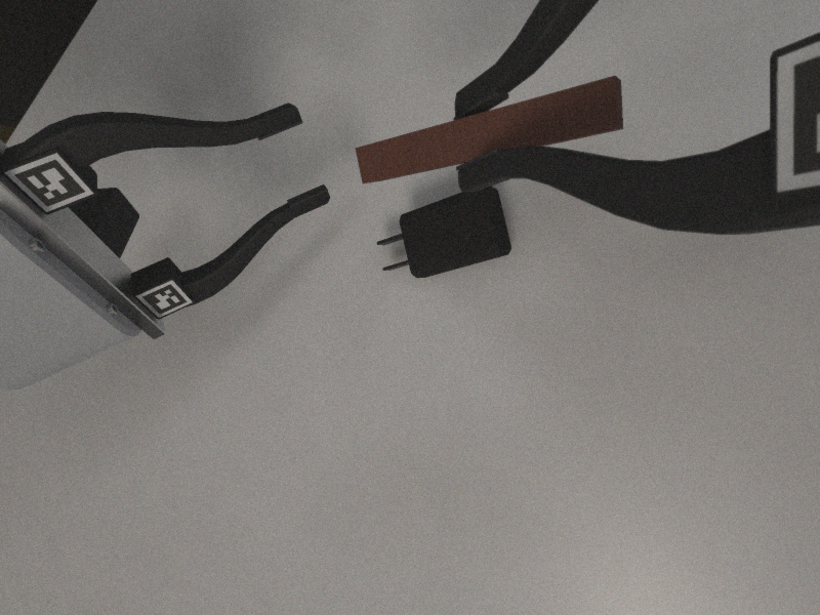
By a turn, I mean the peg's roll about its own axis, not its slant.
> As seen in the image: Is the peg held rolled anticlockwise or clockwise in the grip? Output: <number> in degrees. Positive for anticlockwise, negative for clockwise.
14
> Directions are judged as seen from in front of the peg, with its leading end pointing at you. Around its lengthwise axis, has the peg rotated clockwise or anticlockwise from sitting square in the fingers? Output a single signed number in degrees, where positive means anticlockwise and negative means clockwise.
-14
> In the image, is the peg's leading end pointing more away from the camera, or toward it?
Away
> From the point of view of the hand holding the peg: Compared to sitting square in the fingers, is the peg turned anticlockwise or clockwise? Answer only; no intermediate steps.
Anticlockwise
